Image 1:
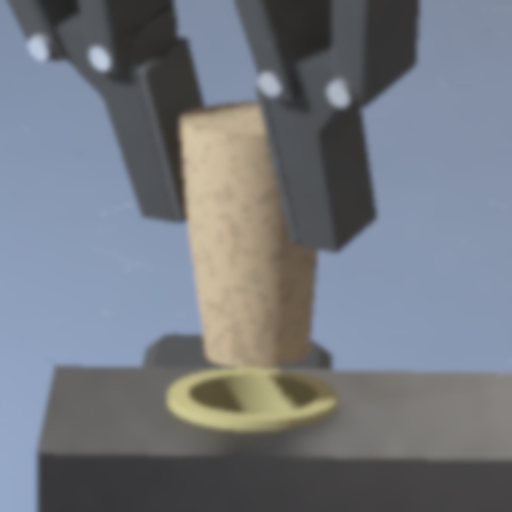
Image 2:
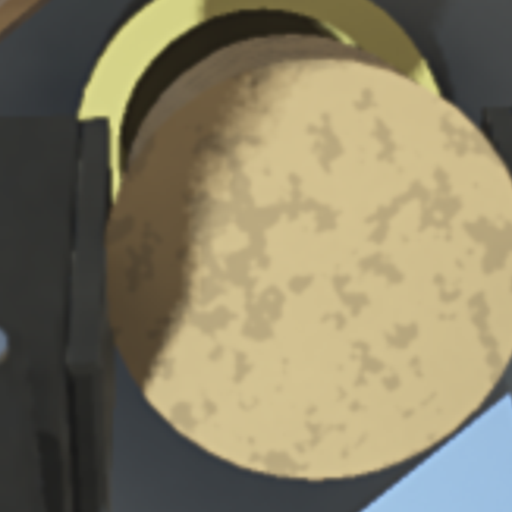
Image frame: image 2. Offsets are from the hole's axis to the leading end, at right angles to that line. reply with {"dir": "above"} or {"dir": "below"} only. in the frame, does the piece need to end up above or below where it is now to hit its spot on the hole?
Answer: {"dir": "below"}
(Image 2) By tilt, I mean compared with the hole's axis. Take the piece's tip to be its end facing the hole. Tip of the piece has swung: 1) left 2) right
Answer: 2
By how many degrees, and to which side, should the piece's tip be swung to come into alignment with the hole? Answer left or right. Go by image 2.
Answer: 1.7 degrees, left
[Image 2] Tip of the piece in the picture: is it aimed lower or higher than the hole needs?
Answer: higher
